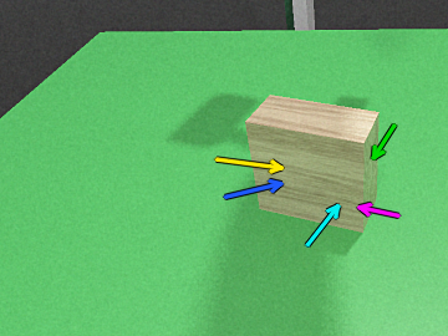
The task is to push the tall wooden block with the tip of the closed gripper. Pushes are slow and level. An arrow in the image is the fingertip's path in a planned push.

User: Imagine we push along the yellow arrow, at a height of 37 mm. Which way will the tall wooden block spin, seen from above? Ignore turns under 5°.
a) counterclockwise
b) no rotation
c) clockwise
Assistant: a

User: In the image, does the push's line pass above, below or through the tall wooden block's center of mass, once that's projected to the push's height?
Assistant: Below it
